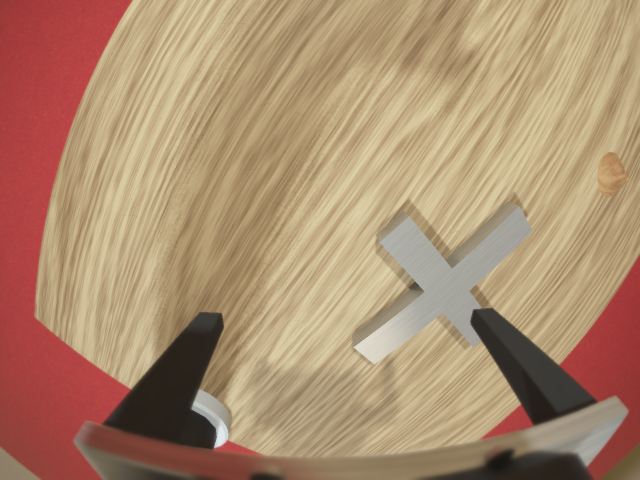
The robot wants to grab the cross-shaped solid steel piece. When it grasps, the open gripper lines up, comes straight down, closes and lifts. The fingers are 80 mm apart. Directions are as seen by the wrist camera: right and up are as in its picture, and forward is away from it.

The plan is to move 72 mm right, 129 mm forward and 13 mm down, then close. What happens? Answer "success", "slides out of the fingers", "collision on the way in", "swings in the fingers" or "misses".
success

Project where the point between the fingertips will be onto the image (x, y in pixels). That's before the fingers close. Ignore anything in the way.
[429, 290]

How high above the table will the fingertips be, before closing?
12 mm

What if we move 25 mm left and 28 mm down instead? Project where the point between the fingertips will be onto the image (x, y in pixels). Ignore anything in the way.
[271, 402]

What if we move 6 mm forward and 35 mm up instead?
[350, 207]

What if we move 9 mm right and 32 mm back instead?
[408, 357]

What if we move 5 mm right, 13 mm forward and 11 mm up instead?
[361, 279]
